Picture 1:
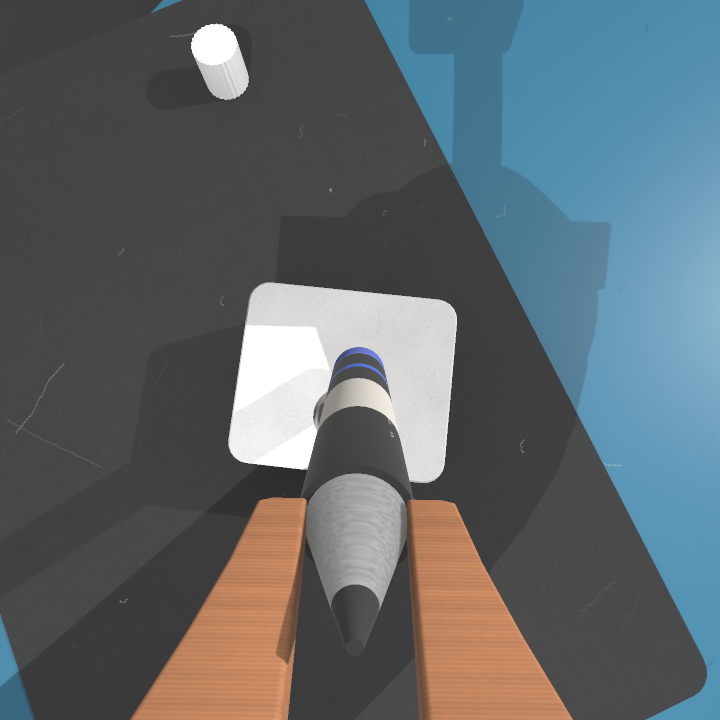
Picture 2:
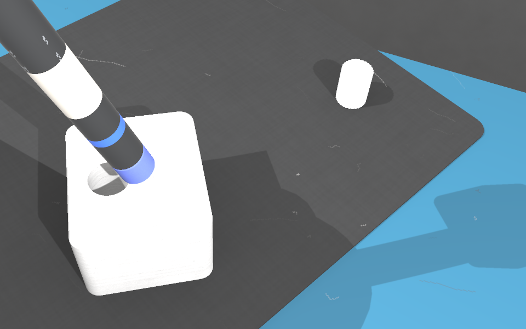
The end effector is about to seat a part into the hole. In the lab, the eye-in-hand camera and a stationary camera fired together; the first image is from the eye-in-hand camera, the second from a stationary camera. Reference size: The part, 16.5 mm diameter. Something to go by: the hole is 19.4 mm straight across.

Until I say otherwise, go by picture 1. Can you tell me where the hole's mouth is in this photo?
(341,416)
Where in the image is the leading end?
(358,371)
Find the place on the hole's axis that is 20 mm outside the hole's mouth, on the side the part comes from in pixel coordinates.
(338,411)
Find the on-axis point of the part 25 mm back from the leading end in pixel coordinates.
(358,388)
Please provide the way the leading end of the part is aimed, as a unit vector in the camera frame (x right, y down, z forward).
[0.00, -0.16, 0.99]
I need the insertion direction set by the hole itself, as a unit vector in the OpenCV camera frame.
[0.02, 0.16, 0.99]
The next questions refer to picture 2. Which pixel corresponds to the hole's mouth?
(108,178)
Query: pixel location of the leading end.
(138,168)
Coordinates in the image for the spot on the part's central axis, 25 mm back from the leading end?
(114,139)
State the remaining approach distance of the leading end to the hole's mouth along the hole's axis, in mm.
10 mm
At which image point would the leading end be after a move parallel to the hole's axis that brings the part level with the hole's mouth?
(140,181)
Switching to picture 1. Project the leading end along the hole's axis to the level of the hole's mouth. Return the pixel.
(359,375)
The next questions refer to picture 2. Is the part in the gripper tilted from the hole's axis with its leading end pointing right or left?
Right
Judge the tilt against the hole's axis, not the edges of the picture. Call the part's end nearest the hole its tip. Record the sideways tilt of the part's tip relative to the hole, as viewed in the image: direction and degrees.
Right, 18°
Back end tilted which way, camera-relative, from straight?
Toward the camera.
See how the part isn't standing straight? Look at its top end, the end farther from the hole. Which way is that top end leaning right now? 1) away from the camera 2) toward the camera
2
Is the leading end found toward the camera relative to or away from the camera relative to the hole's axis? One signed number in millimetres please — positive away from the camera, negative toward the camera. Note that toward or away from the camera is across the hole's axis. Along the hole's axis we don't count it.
-5
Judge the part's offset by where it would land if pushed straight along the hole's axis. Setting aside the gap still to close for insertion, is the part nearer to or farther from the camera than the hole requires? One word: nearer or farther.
nearer
